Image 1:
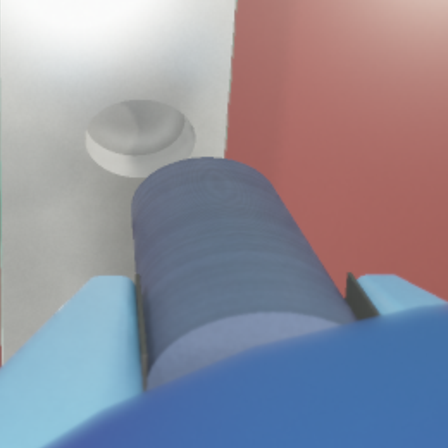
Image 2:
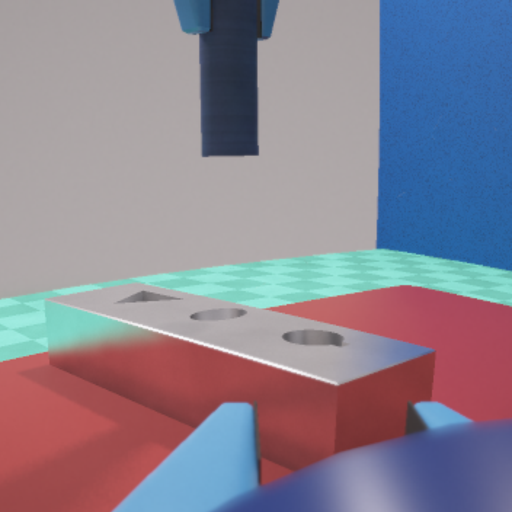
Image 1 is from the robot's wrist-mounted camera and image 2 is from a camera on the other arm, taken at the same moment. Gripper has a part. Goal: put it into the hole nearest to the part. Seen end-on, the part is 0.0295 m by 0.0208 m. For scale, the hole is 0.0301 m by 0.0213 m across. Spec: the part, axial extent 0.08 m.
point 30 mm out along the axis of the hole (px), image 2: [218, 249]
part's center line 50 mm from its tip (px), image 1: [236, 300]
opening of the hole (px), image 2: [218, 314]
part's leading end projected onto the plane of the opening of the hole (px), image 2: [231, 311]
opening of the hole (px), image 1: [140, 139]

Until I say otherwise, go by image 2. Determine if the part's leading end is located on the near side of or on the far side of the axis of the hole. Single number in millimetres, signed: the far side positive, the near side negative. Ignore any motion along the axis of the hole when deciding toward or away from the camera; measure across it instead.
6.4
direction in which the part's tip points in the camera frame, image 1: [0.01, -0.37, 0.93]
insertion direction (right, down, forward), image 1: [-0.02, -0.36, 0.93]
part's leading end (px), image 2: [230, 155]

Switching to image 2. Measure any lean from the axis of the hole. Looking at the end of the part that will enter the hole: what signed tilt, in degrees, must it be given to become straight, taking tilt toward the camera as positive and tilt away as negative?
2°
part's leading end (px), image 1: [204, 208]
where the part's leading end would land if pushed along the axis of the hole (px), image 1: [172, 136]
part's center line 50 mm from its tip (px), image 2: [228, 47]
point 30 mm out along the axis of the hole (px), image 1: [147, 163]

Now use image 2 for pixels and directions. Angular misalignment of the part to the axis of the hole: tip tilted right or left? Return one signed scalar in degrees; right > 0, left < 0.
1

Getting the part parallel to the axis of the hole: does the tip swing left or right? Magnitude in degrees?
left, 1 degree
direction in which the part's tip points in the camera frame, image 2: [0.02, 0.92, 0.40]
